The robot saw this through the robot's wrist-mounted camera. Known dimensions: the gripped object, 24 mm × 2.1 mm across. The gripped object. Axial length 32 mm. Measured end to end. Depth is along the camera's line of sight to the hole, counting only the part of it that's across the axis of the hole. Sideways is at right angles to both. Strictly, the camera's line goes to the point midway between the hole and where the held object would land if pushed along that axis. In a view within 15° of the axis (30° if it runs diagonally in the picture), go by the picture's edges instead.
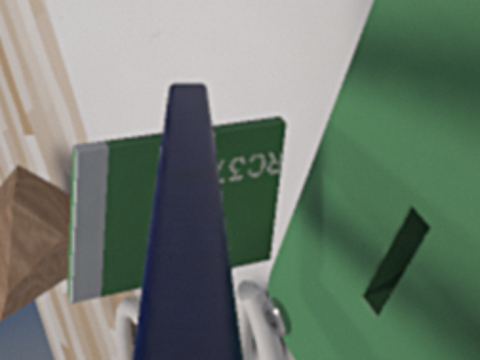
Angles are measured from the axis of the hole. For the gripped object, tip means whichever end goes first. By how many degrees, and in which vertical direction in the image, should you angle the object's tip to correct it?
14° up
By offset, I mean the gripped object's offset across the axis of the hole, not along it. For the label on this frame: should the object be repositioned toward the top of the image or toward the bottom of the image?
Bottom
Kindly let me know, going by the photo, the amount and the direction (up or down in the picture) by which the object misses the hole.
Up, 17 mm
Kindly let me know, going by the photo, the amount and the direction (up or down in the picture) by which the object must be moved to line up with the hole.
Down, 17 mm
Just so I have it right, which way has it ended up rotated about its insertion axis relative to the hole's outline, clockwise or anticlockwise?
Anticlockwise
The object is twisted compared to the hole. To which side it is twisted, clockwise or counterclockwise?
Counterclockwise
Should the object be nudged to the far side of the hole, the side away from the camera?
No
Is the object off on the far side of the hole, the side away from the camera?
Yes
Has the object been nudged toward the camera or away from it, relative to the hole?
Away from it
